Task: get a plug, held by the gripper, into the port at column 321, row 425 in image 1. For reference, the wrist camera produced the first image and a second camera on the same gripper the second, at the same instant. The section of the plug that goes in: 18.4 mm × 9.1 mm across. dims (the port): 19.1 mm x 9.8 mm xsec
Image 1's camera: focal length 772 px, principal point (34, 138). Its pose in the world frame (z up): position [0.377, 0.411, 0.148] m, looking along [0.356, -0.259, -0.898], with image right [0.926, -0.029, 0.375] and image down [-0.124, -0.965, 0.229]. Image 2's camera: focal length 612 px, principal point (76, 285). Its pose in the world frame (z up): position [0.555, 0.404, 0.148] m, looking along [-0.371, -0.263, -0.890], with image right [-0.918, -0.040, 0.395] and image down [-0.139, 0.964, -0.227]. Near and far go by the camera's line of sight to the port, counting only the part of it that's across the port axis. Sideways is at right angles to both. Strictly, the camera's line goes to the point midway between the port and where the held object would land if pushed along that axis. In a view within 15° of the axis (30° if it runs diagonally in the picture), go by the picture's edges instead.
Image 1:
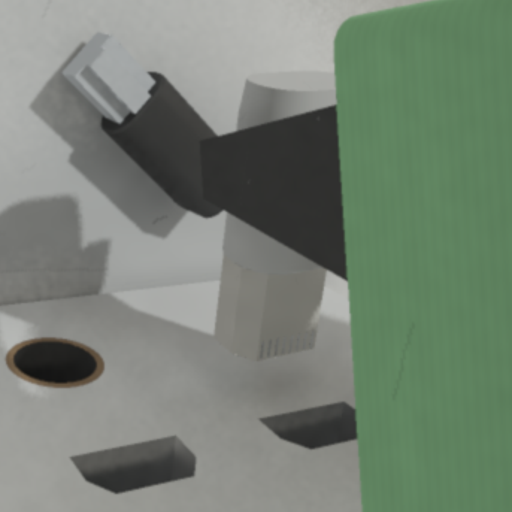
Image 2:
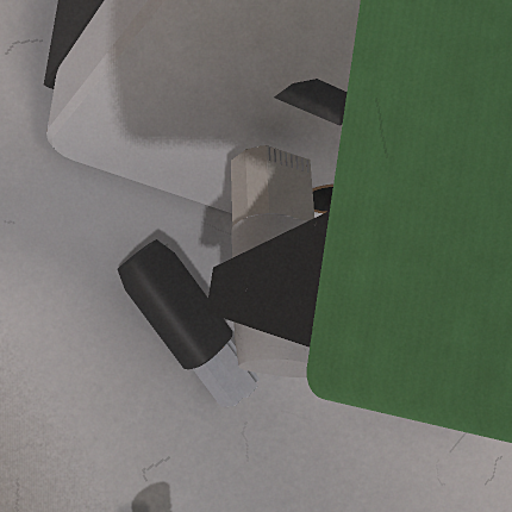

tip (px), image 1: (269, 342)
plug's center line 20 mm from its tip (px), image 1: (283, 243)
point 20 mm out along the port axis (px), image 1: (339, 316)
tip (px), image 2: (274, 160)
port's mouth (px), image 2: (323, 101)
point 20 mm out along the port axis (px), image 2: (322, 183)
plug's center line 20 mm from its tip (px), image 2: (279, 238)
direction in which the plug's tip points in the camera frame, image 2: [0.06, -0.94, 0.33]
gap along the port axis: 7.6 mm
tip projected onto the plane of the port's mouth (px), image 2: (275, 132)
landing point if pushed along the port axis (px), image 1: (264, 379)
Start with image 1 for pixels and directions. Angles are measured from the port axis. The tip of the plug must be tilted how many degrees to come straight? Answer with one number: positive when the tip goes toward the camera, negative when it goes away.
+5°
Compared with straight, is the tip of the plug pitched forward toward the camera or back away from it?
The tip is pitched back away from the camera.
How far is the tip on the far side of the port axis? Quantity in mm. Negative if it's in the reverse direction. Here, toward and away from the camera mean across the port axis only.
10.9
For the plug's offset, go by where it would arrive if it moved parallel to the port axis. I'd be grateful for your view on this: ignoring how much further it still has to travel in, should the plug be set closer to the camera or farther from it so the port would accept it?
closer
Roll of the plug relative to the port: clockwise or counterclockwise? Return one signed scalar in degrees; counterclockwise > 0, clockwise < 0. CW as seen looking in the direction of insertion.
0
